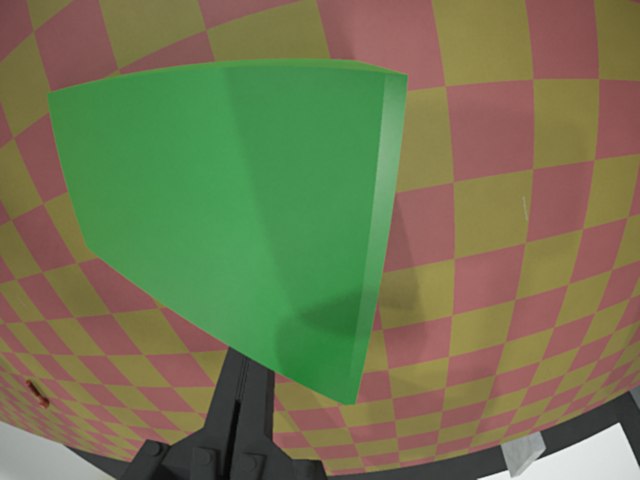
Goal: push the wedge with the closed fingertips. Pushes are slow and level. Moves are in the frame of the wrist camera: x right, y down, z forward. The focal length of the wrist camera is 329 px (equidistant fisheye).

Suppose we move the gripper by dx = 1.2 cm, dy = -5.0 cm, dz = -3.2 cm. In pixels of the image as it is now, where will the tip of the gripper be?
(271, 214)

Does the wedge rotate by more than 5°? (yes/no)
yes
